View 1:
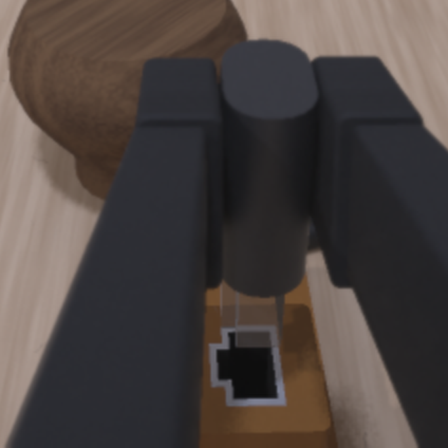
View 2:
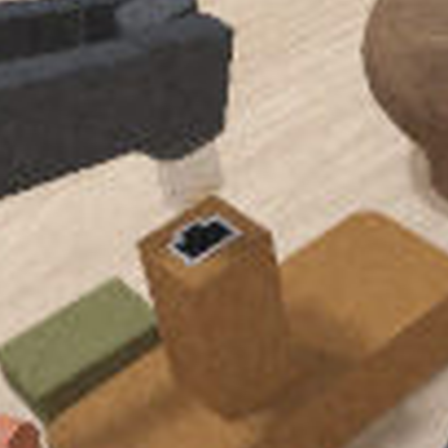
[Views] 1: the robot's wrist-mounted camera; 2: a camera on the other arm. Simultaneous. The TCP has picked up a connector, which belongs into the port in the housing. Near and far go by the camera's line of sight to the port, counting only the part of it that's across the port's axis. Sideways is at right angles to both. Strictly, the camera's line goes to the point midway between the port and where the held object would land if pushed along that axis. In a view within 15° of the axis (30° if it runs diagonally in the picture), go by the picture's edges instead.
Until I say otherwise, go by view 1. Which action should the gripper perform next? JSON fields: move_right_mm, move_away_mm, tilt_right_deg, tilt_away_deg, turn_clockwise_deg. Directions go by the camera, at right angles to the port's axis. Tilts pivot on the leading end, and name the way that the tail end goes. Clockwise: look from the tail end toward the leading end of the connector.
{"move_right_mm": -0.2, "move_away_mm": 0.0, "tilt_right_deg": 0, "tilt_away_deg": 0, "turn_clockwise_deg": -1}
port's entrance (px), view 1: (252, 364)
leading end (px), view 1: (255, 314)
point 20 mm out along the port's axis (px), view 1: (256, 283)
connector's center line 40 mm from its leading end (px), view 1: (266, 117)
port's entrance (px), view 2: (203, 239)
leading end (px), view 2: (194, 195)
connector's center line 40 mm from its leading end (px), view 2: (161, 34)
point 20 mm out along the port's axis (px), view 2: (187, 166)
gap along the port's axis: 12.6 mm
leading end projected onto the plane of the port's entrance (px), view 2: (204, 240)
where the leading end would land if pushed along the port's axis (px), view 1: (253, 364)
